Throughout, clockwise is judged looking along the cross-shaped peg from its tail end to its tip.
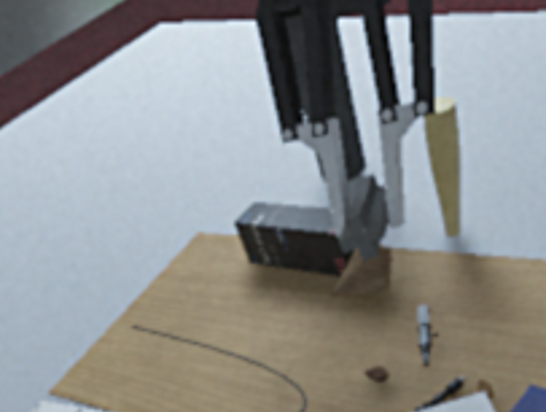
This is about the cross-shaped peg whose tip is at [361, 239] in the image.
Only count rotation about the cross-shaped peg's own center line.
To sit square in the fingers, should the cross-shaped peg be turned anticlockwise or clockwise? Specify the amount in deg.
14 degrees anticlockwise
